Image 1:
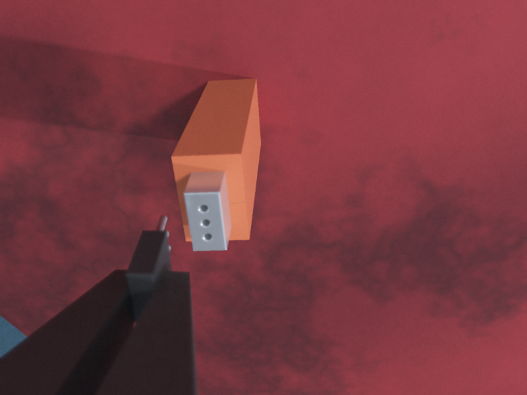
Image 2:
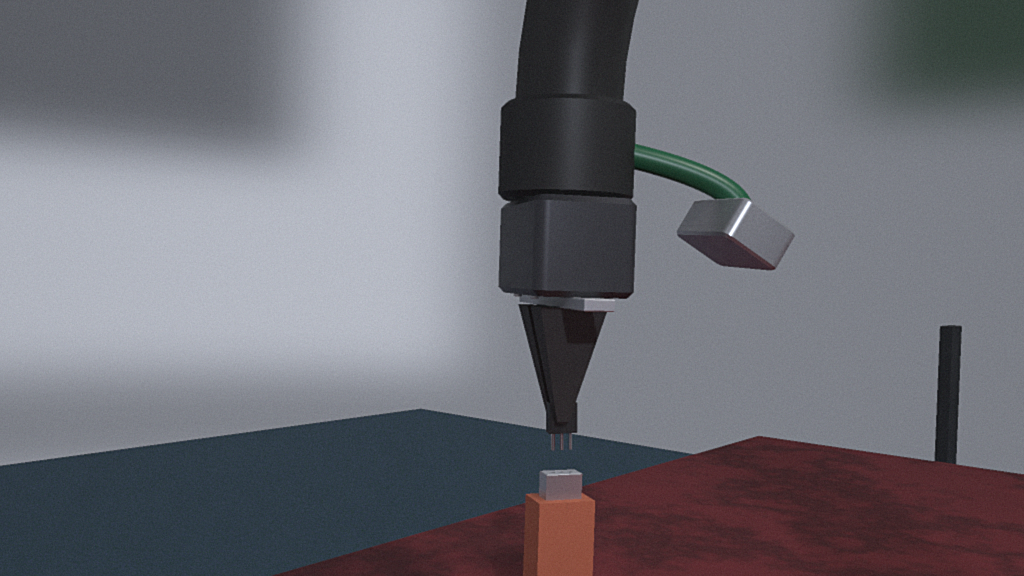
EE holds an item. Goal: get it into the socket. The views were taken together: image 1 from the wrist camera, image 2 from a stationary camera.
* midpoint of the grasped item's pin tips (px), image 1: [165, 233]
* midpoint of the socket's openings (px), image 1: [205, 223]
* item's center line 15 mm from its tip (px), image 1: [154, 268]
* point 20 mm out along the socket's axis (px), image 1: [194, 264]
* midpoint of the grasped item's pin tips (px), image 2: [561, 449]
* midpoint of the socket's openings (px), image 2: [560, 472]
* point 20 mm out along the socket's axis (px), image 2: [562, 435]
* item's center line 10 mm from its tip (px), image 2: [561, 431]
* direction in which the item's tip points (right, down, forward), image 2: [0.00, 1.00, 0.05]
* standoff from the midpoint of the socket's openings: 10.4 mm
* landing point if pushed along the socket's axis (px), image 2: [561, 468]
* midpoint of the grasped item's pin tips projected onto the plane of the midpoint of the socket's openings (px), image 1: [173, 213]
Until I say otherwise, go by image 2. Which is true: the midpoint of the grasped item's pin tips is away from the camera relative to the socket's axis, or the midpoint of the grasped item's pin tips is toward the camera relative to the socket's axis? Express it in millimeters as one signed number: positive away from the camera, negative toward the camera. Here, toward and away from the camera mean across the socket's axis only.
10.1
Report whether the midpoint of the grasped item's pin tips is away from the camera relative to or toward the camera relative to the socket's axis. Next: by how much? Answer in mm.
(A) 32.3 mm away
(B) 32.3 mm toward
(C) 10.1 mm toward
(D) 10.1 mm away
D
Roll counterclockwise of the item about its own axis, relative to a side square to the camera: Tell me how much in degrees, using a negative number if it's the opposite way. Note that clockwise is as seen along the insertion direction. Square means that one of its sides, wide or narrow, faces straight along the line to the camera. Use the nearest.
18
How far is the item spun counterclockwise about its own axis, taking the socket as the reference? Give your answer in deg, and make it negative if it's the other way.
-4
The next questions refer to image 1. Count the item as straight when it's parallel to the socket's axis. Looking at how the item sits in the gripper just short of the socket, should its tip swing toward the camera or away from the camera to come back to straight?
Its tip should swing 2° away from the camera.
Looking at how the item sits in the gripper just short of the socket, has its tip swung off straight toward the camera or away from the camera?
Its tip has swung 2° toward the camera.
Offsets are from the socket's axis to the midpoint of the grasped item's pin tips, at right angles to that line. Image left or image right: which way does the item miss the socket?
Image left
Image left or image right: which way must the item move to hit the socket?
Image right
